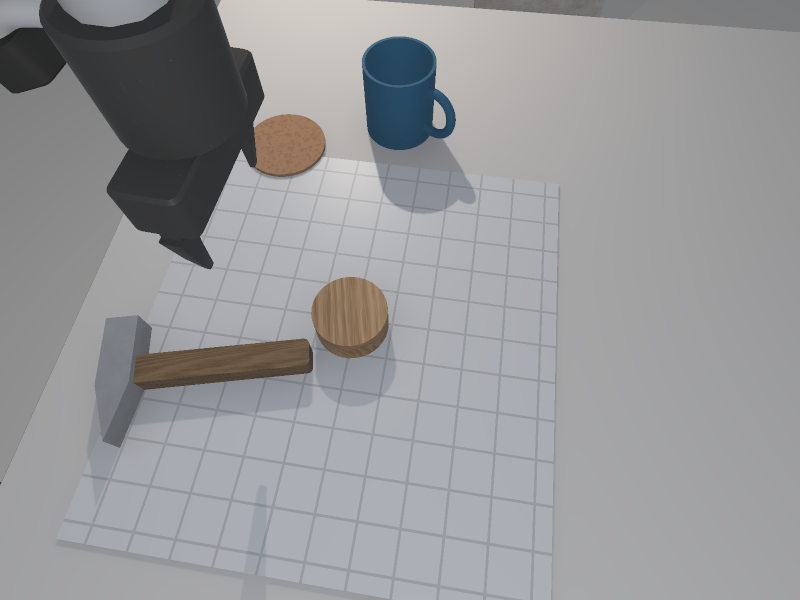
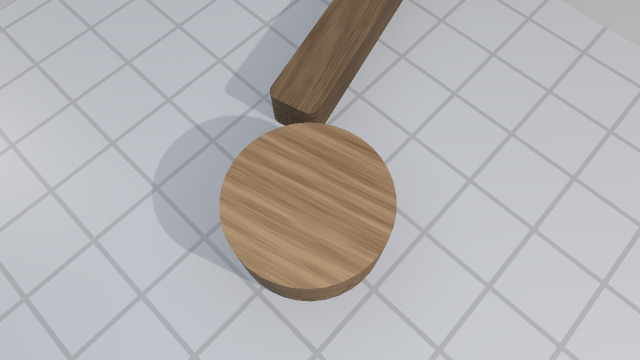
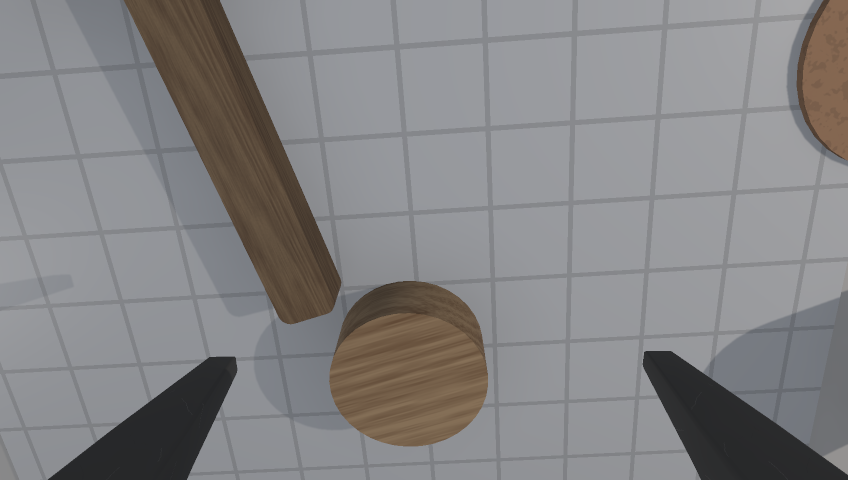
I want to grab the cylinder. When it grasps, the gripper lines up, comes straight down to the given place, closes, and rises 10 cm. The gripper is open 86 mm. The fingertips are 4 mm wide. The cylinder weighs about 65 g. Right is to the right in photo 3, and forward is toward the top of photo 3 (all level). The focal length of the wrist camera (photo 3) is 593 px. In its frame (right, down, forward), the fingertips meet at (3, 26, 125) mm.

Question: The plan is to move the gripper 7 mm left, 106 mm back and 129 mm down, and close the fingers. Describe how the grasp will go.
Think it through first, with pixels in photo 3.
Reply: Open fingertips: (329, 399) and (508, 397)
Their height above the table: 5 mm
Way in: clear.
The fingers overlap it by 25 mm from their tips.
They meet a corner or a slope.
That's too steep for friction to hold.
Answer: It slips out as the fingers close.

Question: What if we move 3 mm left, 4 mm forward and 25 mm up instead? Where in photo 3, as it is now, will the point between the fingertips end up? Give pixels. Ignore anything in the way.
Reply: (421, 425)

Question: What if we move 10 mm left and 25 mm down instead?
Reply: (397, 304)
